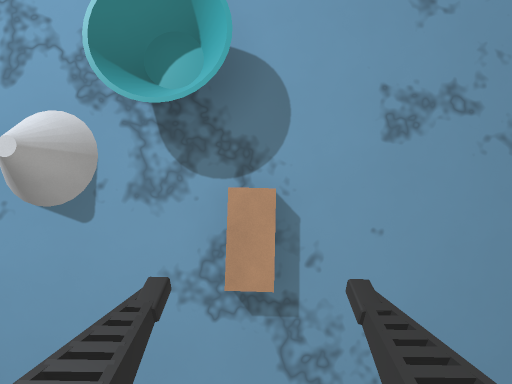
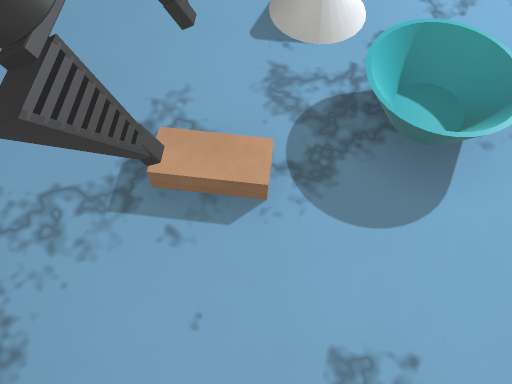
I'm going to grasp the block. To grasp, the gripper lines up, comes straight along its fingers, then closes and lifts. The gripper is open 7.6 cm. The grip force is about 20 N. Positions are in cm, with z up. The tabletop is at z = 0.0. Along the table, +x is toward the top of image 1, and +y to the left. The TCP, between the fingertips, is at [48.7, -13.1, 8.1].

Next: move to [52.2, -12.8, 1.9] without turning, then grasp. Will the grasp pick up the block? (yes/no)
no
